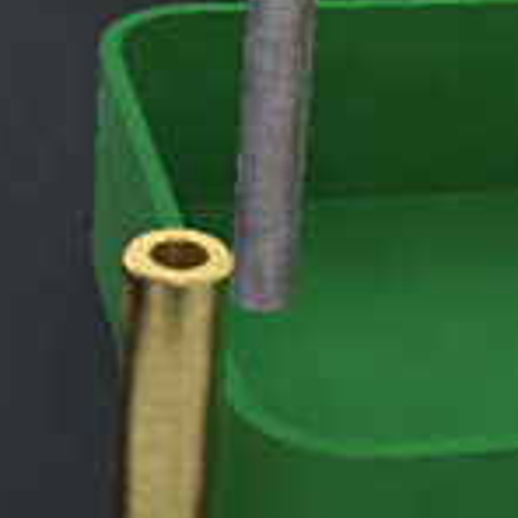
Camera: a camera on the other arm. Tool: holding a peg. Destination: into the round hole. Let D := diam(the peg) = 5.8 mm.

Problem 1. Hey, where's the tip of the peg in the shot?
(262,297)

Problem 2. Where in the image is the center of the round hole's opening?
(178,254)

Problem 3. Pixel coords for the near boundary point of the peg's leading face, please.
(262,311)

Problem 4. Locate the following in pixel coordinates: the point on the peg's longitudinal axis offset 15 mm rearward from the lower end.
(272,144)

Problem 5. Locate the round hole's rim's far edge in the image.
(180,239)

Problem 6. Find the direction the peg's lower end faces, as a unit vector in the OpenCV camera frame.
[-0.05, 0.90, 0.44]

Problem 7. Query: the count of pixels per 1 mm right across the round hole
10.2

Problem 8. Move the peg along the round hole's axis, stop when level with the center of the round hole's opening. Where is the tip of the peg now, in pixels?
(258,347)

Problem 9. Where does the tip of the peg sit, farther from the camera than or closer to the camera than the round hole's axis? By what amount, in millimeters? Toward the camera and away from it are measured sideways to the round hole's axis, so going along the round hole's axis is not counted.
15.9 mm closer

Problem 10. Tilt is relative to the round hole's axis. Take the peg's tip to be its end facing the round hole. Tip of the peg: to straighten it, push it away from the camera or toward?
Away

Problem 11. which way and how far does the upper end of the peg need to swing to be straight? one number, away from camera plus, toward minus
-5°
